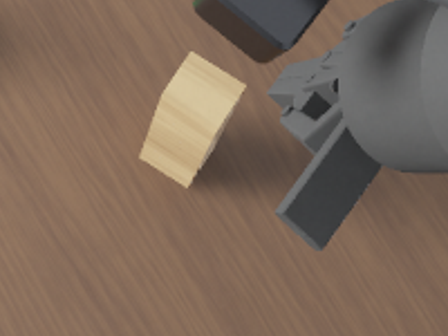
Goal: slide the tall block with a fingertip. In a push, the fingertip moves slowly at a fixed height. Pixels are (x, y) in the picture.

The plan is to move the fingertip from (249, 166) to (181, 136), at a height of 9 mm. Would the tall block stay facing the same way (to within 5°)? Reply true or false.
false
